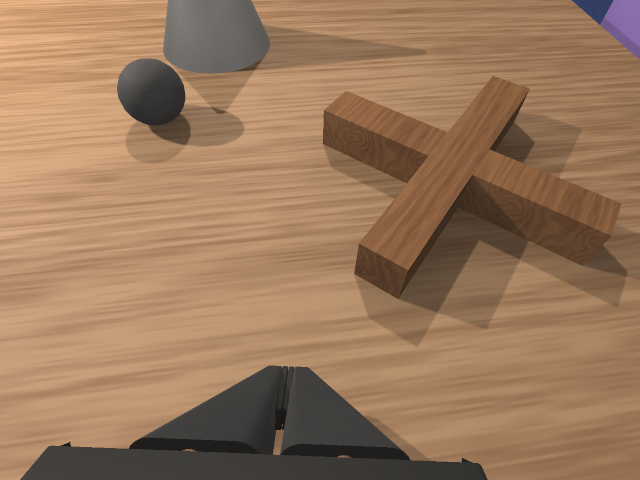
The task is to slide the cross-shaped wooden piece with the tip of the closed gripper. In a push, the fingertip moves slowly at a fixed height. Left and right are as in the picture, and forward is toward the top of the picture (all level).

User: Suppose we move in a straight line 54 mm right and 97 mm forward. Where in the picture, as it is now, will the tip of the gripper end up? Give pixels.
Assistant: (402, 188)

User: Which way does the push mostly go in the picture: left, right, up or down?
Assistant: up

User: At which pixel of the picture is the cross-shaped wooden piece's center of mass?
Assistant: (452, 169)

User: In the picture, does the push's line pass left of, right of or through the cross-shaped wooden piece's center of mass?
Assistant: Left of it

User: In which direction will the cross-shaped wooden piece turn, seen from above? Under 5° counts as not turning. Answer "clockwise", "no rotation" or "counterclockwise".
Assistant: clockwise

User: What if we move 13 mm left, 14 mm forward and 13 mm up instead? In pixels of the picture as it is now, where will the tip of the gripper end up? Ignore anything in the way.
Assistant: (253, 325)
